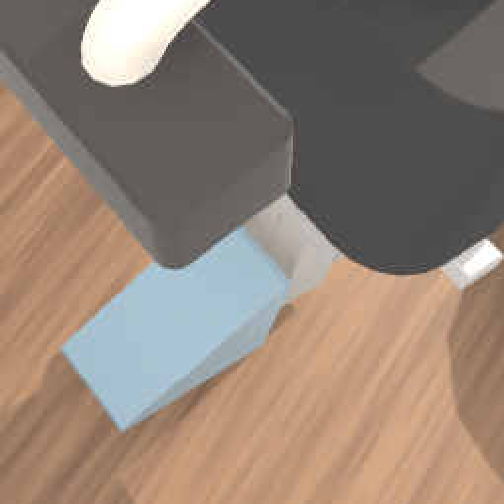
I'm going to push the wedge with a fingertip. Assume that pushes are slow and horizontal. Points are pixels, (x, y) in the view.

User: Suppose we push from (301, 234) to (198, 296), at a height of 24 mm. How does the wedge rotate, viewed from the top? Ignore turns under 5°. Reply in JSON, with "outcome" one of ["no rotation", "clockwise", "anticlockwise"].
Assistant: {"outcome": "no rotation"}

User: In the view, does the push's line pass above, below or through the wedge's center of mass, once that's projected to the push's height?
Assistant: Through it

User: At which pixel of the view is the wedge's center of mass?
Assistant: (188, 315)

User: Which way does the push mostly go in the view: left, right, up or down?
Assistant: left
